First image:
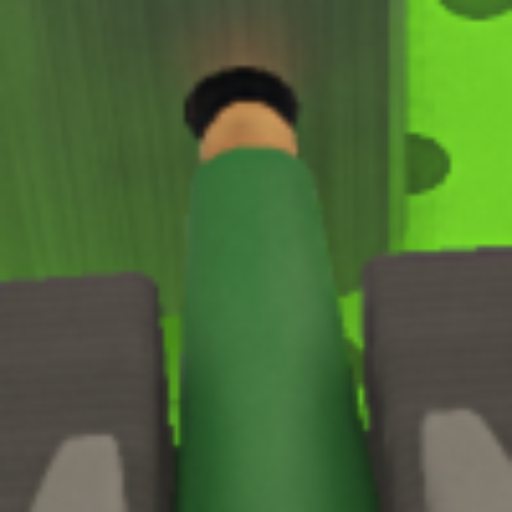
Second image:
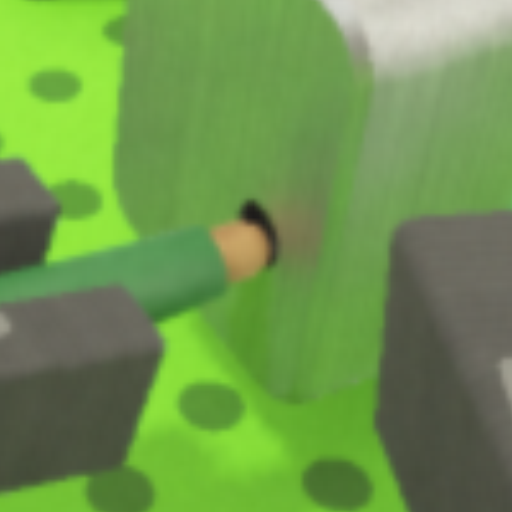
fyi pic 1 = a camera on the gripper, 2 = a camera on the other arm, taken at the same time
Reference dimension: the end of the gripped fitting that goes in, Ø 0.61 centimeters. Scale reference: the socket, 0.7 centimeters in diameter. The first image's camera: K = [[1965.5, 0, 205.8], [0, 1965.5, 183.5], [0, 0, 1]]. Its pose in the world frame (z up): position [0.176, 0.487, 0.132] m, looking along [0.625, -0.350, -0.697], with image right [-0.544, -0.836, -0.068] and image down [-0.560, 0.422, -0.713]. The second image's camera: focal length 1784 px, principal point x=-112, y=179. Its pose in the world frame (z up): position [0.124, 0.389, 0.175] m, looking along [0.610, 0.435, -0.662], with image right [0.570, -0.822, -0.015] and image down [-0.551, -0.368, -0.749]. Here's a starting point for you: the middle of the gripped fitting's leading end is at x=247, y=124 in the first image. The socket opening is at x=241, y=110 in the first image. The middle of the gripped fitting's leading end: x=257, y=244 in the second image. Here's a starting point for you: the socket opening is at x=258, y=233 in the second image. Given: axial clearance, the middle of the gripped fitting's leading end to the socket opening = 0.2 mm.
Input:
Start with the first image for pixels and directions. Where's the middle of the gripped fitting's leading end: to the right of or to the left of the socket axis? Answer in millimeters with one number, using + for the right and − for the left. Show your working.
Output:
Leading end at x=247, y=124, socket at x=241, y=110
Gap along the axis ≈ 0.2 mm
Pushed straight in, it lands at x=247, y=123
Its miss has a component of 5.2 px to the right
Scale that way ≈ 15.02 px/mm
Offset = 5.2 / 15.02 = 0.3 mm
Answer: 0.3
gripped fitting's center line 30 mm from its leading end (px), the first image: x=273, y=487
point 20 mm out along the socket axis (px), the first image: x=257, y=337
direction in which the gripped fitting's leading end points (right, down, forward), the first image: [-0.03, -0.70, 0.72]
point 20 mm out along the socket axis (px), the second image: x=94, y=289
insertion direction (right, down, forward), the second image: [0.91, -0.28, 0.30]
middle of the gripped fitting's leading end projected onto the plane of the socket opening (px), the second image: x=258, y=243
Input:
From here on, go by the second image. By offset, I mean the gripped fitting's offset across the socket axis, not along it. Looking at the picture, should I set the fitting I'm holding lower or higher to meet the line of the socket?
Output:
higher
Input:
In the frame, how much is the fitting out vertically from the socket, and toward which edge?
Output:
1.0 mm, toward the bottom edge
